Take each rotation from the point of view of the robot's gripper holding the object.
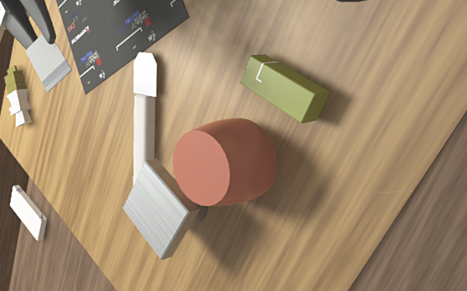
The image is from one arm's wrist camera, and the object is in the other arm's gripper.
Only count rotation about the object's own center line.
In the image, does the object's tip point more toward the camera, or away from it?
Toward
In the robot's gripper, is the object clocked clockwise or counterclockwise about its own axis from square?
Counterclockwise
